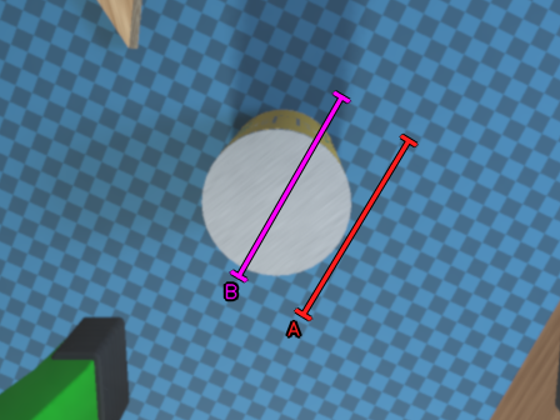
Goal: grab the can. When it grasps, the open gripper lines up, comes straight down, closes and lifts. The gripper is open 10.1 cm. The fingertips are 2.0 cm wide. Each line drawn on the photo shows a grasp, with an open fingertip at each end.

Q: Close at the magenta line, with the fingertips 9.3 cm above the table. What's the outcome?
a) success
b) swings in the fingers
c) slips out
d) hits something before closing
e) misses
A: a
